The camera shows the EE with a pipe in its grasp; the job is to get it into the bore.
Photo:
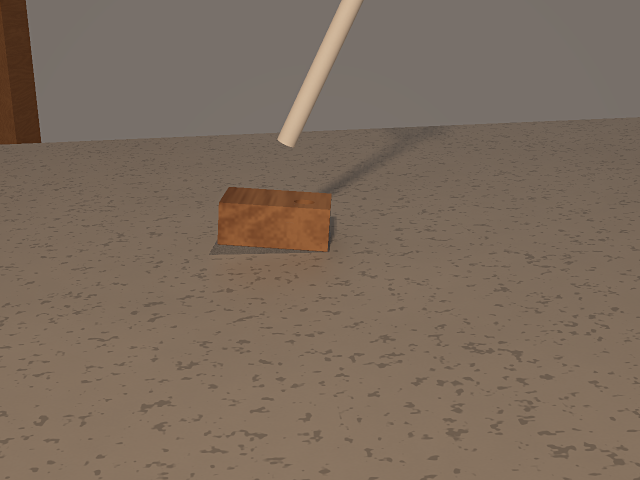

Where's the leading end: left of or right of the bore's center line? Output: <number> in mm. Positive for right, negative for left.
-10

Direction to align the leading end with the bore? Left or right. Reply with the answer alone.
right

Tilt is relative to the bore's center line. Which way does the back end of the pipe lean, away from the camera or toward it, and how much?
Toward the camera, 4 degrees.

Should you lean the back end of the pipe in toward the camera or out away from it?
away

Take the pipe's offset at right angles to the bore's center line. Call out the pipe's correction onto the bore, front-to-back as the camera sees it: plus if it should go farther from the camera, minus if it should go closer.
+6 mm

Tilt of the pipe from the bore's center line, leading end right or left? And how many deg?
22 deg left

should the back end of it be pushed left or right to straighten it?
left
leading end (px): x=285, y=142
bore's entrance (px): x=304, y=201
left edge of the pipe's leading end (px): x=277, y=138
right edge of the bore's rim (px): x=314, y=202
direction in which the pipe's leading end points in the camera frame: [-0.43, 0.86, 0.28]
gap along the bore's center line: 28 mm
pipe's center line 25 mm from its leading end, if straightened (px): x=288, y=86
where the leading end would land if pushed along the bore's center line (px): x=282, y=203
